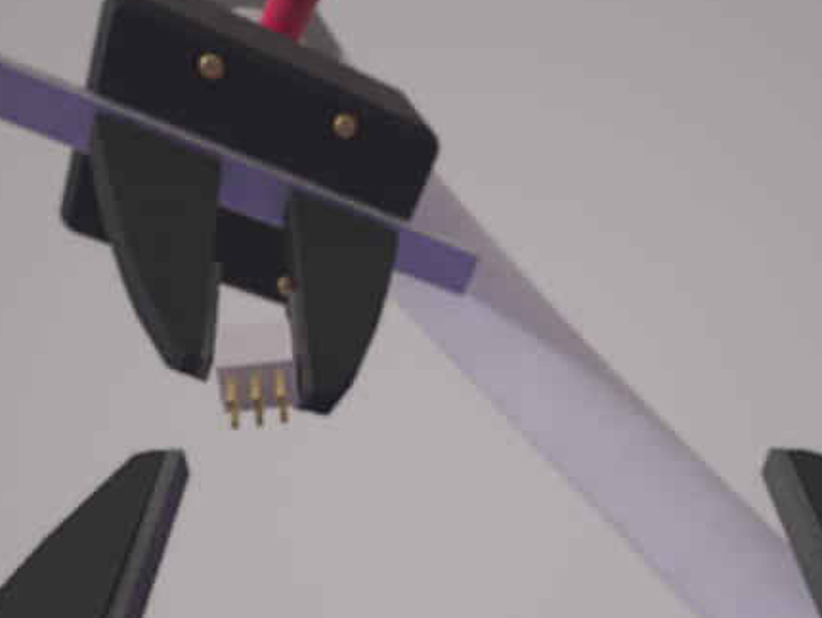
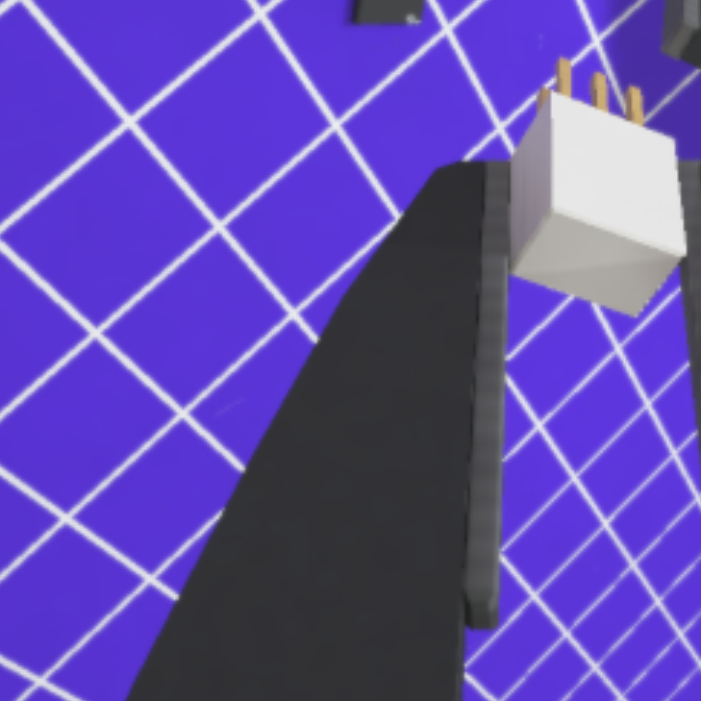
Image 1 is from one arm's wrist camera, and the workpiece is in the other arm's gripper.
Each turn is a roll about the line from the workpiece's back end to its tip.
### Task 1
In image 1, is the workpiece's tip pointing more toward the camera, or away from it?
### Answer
toward
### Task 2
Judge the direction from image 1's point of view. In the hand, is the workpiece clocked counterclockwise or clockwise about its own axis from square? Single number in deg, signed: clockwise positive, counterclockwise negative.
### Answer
-26
